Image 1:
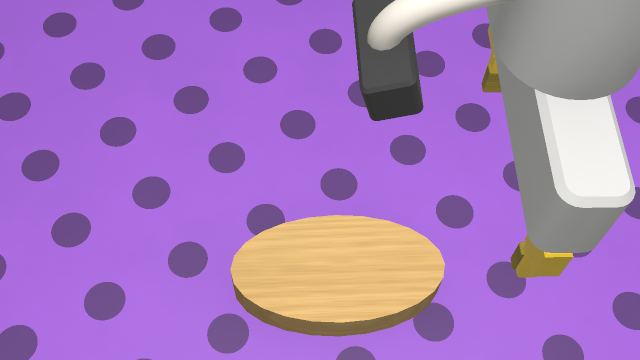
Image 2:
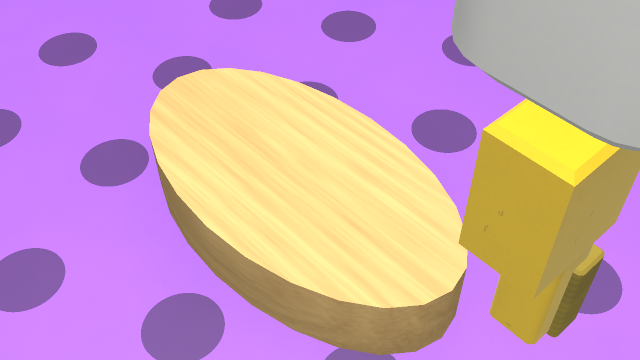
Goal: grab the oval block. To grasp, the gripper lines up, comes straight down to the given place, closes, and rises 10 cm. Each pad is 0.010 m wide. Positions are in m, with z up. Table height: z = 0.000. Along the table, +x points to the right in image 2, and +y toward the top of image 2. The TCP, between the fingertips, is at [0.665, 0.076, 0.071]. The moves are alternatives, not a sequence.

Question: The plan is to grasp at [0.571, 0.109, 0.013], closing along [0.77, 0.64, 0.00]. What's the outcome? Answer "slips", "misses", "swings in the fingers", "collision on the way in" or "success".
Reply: success

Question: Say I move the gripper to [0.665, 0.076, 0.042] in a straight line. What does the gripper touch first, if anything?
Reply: Nothing

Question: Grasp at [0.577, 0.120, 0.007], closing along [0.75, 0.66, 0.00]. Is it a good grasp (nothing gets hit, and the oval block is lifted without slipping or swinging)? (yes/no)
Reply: yes
